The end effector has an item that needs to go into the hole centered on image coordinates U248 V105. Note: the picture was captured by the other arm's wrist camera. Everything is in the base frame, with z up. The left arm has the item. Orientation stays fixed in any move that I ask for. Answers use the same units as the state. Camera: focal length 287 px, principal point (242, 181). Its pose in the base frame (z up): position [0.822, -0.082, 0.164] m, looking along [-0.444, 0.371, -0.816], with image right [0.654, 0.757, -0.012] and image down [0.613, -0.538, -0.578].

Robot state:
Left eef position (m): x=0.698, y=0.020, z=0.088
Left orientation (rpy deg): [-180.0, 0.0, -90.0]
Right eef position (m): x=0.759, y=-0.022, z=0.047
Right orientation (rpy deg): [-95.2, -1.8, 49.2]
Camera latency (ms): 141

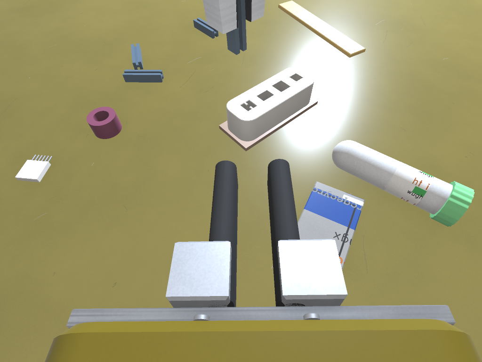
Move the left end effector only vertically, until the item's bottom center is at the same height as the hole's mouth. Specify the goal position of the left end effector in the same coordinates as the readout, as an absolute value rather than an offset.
x=0.698, y=0.020, z=0.042
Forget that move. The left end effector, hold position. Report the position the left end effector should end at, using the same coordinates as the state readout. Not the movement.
x=0.698, y=0.020, z=0.088
